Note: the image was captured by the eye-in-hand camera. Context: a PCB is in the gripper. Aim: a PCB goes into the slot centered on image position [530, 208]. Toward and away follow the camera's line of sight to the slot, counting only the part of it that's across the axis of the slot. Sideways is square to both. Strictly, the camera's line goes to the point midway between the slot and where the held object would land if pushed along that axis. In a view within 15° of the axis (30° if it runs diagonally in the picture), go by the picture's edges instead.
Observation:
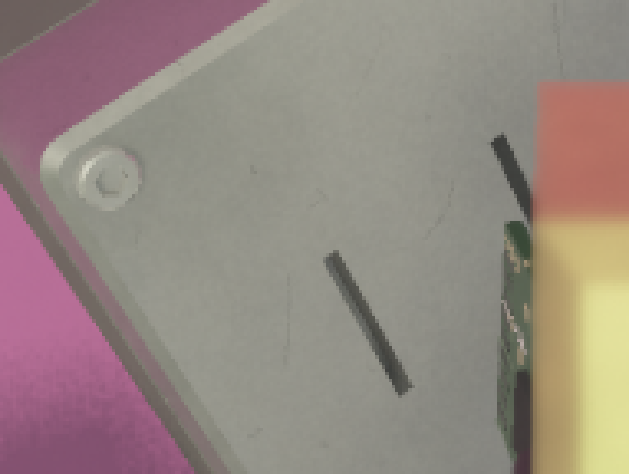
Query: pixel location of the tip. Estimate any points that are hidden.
(508,322)
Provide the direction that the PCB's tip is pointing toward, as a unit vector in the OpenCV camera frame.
[-0.25, -0.41, 0.88]
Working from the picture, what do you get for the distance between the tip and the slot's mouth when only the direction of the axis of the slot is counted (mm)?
35.5
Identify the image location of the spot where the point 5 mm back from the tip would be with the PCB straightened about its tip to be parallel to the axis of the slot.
(537,345)
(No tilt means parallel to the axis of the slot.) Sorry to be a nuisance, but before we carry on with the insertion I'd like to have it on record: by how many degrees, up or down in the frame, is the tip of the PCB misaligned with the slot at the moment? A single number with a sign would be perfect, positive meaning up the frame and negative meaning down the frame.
+15°
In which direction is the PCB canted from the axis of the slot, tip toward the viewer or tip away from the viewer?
Away
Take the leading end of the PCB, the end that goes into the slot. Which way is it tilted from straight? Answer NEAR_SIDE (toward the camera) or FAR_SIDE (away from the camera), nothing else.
FAR_SIDE
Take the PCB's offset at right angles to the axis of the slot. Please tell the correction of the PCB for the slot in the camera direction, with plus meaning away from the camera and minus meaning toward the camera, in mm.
+22.4 mm
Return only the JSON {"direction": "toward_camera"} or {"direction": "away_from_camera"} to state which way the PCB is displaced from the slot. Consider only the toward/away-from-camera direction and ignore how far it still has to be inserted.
{"direction": "toward_camera"}
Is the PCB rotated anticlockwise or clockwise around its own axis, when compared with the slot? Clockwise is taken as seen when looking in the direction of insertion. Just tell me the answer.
Clockwise
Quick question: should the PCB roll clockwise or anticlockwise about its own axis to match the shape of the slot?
Anticlockwise
